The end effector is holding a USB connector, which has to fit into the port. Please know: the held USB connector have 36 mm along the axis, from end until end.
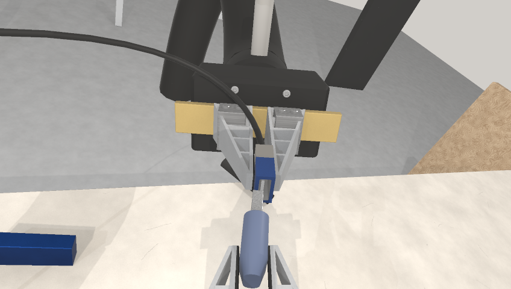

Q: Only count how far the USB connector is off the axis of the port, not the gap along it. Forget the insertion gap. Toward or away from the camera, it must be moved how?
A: Toward the camera
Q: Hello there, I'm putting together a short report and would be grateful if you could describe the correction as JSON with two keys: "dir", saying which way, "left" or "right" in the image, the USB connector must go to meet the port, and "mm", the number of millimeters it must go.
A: {"dir": "right", "mm": 3}
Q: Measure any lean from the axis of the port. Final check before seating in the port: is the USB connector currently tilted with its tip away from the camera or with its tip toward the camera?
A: It is tilted with its tip 6° toward the camera.
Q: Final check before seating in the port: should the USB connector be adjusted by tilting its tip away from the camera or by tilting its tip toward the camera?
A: It should be adjusted by tilting its tip 6° away from the camera.
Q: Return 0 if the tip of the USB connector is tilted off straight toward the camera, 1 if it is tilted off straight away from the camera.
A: 0
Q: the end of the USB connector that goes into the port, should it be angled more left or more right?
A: left
